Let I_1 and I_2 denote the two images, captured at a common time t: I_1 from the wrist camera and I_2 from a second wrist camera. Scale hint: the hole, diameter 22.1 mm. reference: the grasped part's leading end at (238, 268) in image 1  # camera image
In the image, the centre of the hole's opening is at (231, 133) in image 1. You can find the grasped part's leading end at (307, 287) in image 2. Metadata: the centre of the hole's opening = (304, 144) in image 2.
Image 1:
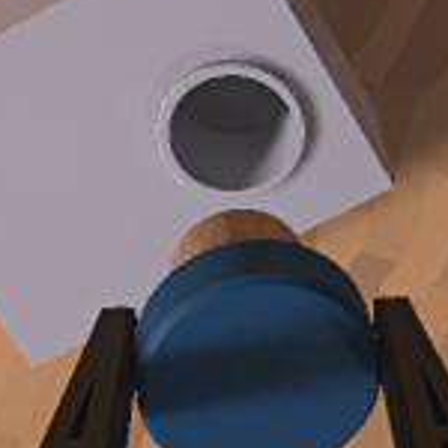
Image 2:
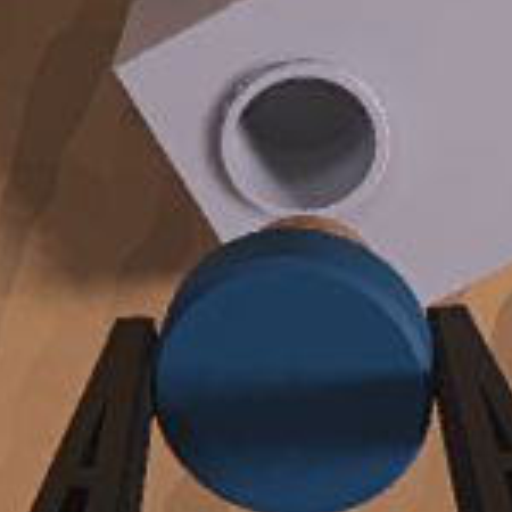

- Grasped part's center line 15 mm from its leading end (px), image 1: (251, 334)
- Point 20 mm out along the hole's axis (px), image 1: (231, 187)
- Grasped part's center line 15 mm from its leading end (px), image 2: (297, 347)
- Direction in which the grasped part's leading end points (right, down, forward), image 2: [0.09, -0.20, 0.98]
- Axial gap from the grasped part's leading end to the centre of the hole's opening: 45 mm
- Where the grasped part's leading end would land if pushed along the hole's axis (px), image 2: (299, 144)
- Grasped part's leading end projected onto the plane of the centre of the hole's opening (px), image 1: (236, 133)
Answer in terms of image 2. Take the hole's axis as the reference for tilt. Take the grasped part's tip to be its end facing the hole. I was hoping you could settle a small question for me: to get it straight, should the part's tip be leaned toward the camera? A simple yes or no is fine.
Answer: Yes
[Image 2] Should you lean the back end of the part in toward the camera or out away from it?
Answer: away
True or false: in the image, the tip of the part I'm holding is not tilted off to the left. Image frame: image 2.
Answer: True
